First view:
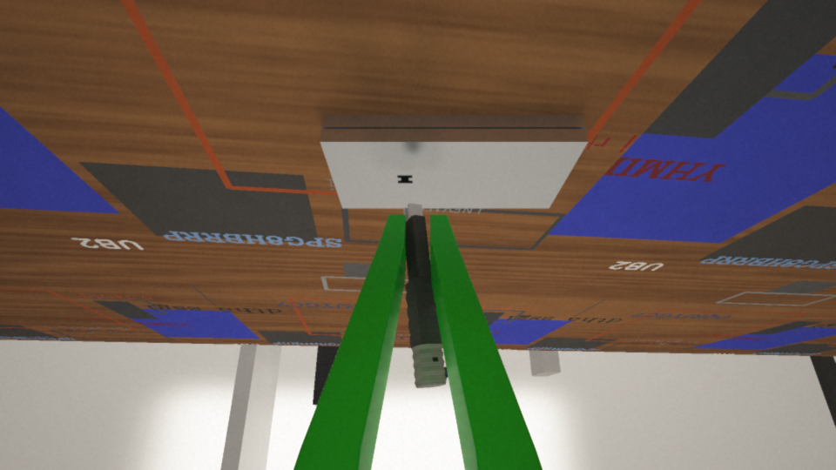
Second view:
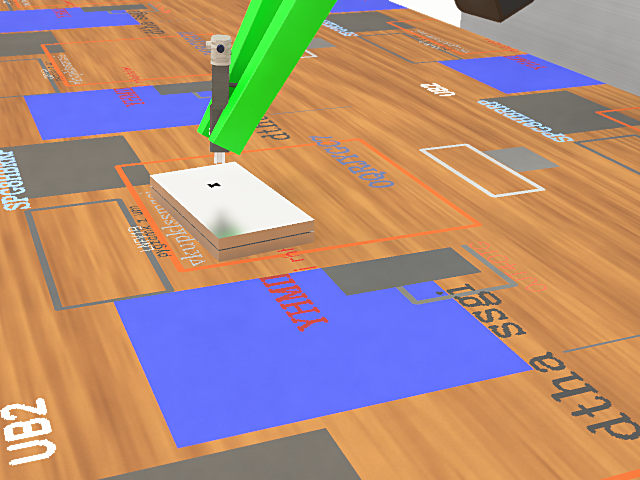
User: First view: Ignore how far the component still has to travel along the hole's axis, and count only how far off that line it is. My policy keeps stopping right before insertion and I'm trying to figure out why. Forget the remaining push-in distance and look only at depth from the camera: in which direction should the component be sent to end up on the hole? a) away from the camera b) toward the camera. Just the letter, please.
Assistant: a
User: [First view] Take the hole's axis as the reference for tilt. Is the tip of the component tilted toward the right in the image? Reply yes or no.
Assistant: no
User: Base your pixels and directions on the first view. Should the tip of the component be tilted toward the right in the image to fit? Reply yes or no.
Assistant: yes
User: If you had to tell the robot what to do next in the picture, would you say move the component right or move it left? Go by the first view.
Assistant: I'd say move it left.
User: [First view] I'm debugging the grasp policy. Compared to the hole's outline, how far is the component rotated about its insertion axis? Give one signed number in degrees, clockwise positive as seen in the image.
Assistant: 25°
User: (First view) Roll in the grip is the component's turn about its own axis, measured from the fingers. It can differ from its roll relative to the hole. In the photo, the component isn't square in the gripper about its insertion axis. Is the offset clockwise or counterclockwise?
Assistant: Clockwise
